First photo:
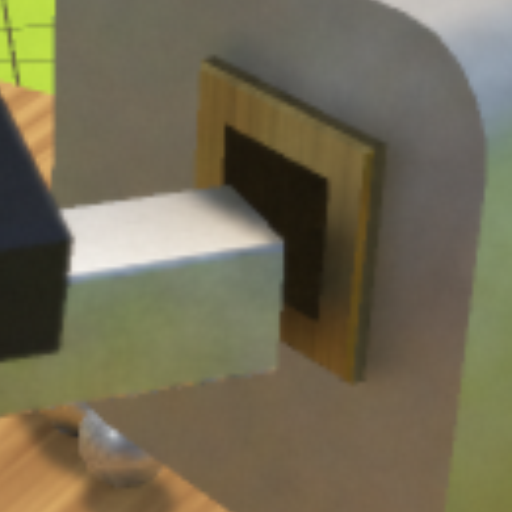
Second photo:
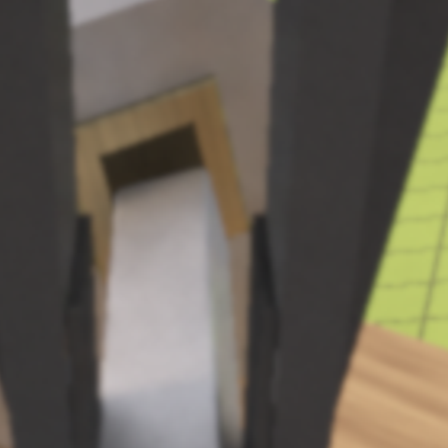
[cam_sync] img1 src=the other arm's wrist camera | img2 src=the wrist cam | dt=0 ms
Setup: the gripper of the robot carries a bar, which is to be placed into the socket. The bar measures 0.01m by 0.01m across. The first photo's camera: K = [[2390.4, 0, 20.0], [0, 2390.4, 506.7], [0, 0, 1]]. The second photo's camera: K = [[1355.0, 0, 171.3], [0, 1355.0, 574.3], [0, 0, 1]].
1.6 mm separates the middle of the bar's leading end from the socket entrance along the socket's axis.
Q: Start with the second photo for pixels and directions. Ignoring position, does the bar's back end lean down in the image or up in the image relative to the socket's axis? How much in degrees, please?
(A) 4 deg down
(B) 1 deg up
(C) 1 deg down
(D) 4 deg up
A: A
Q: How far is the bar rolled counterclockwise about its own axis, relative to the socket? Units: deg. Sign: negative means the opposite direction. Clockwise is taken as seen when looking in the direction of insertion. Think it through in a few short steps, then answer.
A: Across its leading end, its midline runs from [127, 234] to [218, 211]
Matched to the socket, that would run from [127, 233] to [218, 211]
So it's rolled about 1° counterclockwise
Answer: 1
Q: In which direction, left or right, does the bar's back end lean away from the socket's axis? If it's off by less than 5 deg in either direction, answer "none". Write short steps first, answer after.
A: Leading end at [172, 222]
30 mm back along its center line: [172, 368]
If it were straight, that would be at [267, 341]
The difference has a component of 90.3 px left
At about 10.79 px/mm, that's 90.3 / 10.79 = 8.4 mm
Its back end leans asin(8.4 / 30) = 16° that way, so its leading end points right
Answer: left
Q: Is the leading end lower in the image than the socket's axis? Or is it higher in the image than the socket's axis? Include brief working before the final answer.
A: Leading end at [172, 222], socket at [159, 186]
Gap along the axis ≈ 1.6 mm
Pushed straight in, it lands at [168, 217]
Its miss has a component of 32.1 px down in the image
Scale that way ≈ 9.17 px/mm
Offset = 32.1 / 9.17 = 3.5 mm
Answer: lower
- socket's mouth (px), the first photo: [271, 222]
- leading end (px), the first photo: [251, 277]
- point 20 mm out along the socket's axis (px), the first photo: [32, 304]
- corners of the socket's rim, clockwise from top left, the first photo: [225, 123], [329, 180], [317, 323], [217, 262]
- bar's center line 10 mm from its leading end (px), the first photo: [114, 299]
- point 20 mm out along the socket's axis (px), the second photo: [217, 256]
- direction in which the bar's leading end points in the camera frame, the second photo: [0.00, -0.64, 0.77]
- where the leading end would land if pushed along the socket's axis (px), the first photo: [269, 271]
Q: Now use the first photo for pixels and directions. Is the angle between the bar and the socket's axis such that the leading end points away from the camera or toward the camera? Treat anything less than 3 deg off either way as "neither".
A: toward
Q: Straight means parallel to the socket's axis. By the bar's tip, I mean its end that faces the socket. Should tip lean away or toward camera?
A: away
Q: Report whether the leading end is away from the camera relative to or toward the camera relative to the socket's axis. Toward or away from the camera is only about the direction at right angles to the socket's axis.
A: away
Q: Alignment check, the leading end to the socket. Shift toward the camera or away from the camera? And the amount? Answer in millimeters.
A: 2.0 mm toward
